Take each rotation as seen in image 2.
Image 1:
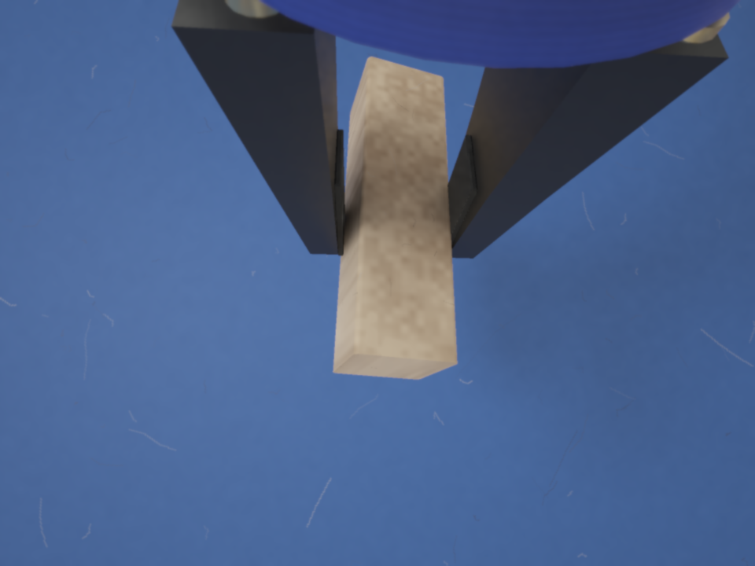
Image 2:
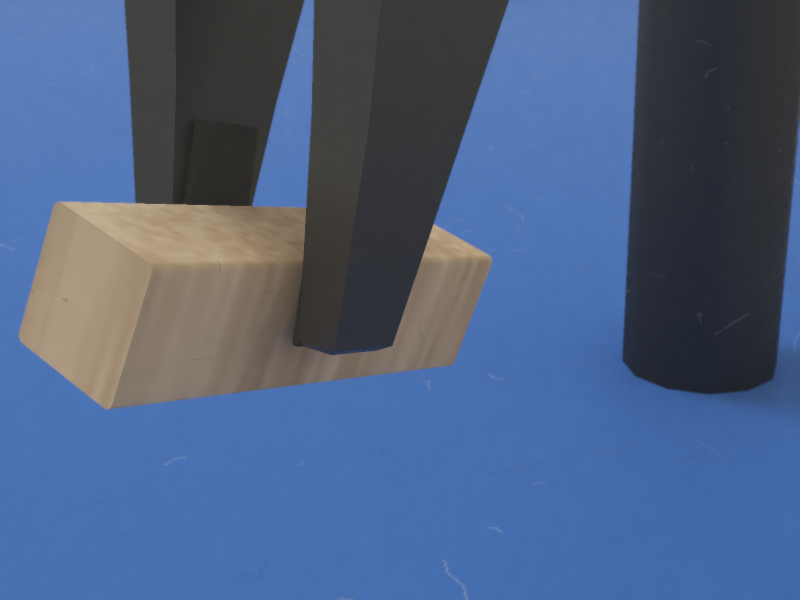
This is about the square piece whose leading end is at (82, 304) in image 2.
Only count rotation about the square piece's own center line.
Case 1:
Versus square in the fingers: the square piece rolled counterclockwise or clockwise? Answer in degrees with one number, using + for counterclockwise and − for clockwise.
-13
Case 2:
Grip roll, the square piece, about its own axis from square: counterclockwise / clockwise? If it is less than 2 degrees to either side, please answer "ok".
clockwise
